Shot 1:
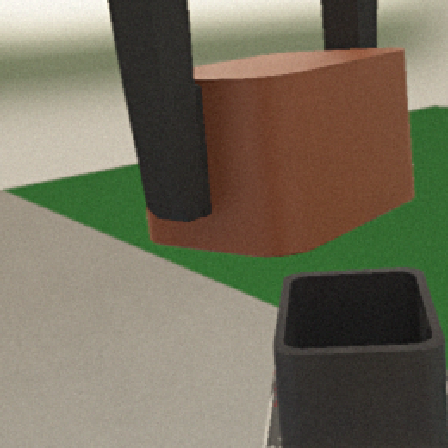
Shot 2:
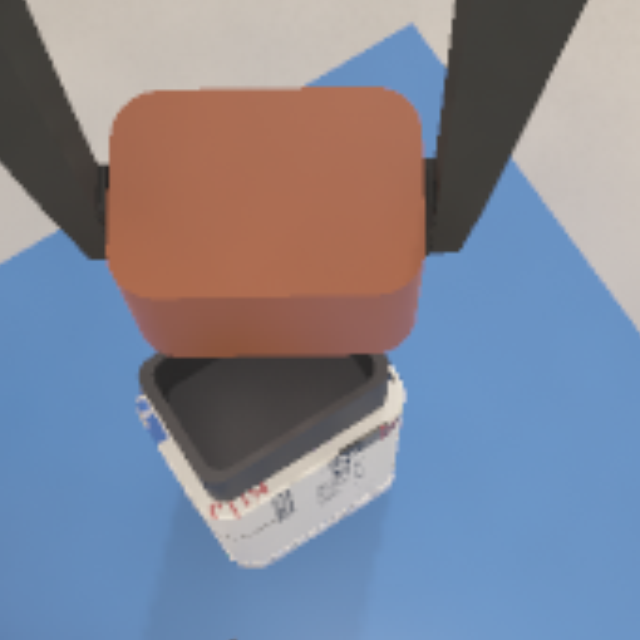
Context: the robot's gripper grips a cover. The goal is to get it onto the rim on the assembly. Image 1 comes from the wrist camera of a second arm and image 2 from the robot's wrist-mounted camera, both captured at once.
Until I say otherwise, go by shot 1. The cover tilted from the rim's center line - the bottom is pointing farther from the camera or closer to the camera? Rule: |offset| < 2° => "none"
none
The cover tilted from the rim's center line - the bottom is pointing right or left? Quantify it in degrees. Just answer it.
1° right
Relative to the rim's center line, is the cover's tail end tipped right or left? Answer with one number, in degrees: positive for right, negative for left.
-1
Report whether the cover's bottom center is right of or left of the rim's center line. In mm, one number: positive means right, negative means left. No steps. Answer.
-9.0
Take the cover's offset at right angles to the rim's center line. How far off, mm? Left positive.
9.0 mm
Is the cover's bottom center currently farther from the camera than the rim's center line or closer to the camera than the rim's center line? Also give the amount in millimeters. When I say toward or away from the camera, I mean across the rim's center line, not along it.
9.1 mm farther
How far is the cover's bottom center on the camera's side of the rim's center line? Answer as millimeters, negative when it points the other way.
-9.1
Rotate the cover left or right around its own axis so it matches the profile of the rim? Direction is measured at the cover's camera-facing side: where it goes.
right
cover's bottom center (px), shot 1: (287, 216)
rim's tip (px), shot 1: (355, 305)
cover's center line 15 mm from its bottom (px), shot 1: (278, 118)
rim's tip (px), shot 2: (263, 371)
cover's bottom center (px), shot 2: (276, 262)
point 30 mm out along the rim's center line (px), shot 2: (246, 302)
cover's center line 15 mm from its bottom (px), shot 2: (270, 218)
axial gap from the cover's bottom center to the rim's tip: 11.5 mm
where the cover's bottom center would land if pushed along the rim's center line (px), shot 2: (281, 290)
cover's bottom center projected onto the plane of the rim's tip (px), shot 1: (293, 288)
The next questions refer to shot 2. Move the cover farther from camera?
No
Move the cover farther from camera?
No
